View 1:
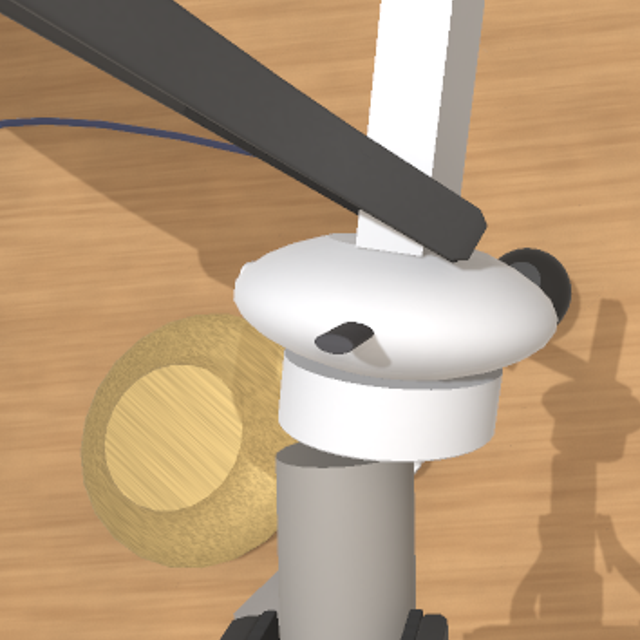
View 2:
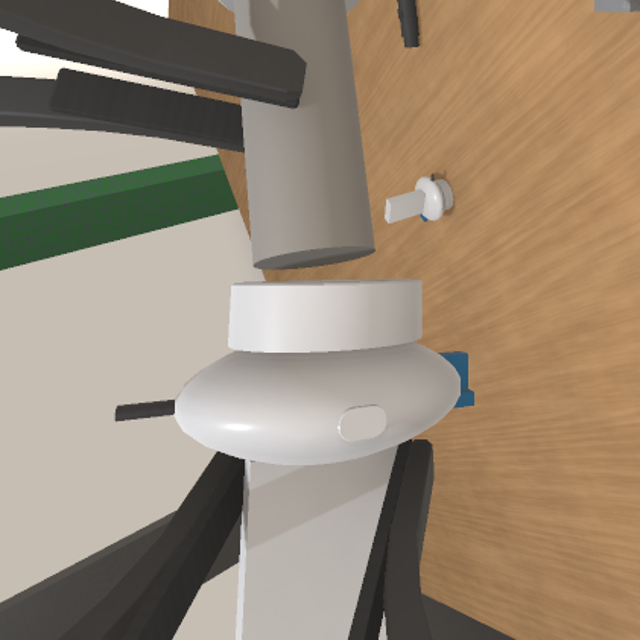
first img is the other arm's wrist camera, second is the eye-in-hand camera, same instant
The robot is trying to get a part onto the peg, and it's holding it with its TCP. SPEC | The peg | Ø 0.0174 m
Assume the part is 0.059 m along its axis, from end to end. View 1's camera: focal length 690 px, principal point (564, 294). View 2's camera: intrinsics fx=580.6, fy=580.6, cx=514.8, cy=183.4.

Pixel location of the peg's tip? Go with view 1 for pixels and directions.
(346, 449)
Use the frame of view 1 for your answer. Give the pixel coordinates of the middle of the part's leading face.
(390, 421)
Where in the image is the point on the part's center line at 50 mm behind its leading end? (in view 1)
(434, 45)
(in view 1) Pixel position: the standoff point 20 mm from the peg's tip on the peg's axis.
(344, 298)
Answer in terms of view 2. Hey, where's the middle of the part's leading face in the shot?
(331, 281)
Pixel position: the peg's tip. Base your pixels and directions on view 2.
(316, 258)
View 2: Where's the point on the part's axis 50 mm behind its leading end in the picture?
(320, 626)
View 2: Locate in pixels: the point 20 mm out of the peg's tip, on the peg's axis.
(329, 397)
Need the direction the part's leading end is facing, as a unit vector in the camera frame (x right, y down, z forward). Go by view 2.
[-0.01, -0.99, 0.14]
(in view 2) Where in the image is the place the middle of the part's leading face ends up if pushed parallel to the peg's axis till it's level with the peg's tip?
(329, 262)
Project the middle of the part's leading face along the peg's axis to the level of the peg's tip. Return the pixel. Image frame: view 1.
(390, 443)
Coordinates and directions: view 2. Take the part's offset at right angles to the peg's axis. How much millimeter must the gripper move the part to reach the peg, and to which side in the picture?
1.8 mm to the left
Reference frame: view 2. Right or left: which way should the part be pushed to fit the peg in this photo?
It should be pushed to the left.
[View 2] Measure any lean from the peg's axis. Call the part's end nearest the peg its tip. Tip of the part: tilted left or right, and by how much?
Right by 7°
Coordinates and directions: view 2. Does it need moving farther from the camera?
No.
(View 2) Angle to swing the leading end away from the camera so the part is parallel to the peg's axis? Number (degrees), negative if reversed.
7
